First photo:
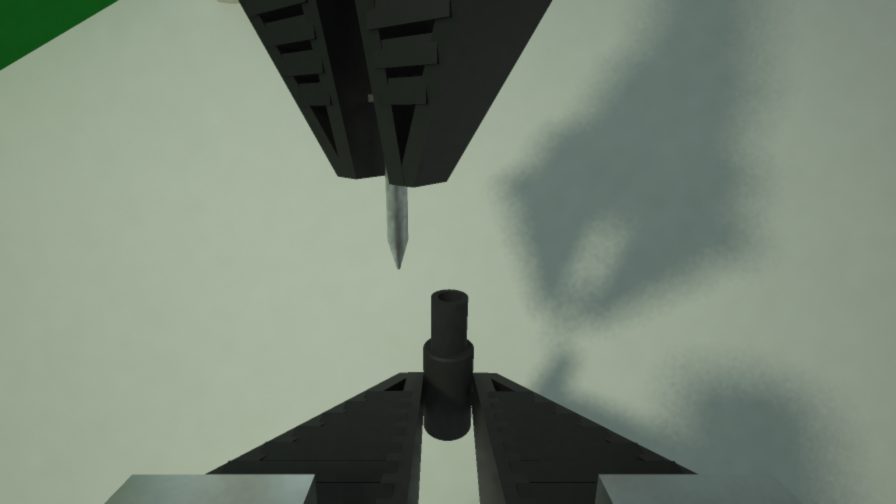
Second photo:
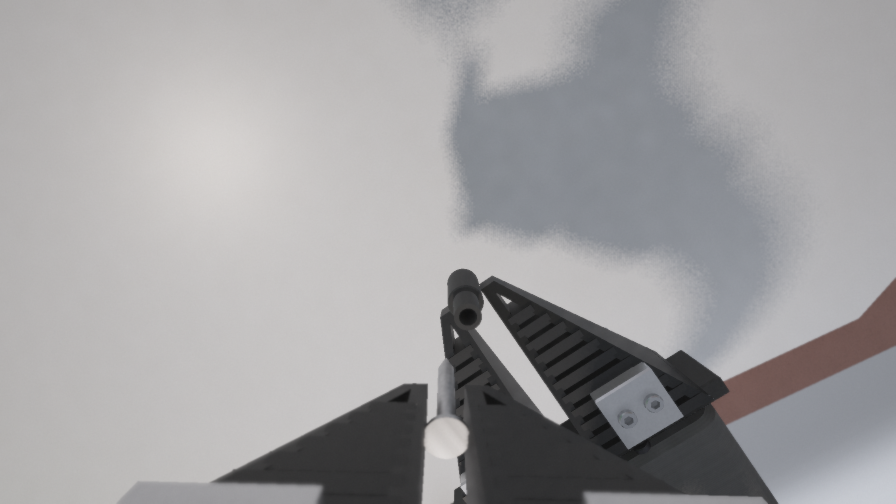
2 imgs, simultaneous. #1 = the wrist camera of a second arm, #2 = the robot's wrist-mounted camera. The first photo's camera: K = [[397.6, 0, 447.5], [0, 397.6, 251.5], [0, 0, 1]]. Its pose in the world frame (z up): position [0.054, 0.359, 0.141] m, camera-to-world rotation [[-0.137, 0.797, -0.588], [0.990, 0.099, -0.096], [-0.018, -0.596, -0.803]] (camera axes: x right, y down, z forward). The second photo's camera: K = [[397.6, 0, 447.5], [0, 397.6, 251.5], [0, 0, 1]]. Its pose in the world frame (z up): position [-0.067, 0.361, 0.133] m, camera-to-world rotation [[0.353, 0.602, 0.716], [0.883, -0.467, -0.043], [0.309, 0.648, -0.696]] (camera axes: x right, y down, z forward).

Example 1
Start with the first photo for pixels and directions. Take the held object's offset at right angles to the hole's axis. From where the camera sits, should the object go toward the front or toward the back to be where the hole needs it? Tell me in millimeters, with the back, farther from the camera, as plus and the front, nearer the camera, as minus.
+2.9 mm
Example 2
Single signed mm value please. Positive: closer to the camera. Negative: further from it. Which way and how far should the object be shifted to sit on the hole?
-2.9
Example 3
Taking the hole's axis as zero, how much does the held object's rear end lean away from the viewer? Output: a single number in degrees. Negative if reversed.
0
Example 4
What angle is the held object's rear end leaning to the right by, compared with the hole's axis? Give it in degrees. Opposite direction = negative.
0
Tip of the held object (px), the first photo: [398, 269]
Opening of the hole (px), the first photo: [449, 296]
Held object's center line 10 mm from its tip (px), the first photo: [397, 213]
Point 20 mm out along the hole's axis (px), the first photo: [451, 191]
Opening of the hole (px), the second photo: [468, 317]
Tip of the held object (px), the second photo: [445, 359]
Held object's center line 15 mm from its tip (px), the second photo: [446, 394]
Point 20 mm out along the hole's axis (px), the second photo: [473, 353]
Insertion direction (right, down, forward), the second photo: [-0.01, -0.21, 0.98]
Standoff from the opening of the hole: 6.8 mm
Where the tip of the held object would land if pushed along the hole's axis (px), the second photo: [445, 346]
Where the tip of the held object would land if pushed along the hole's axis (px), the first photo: [399, 303]
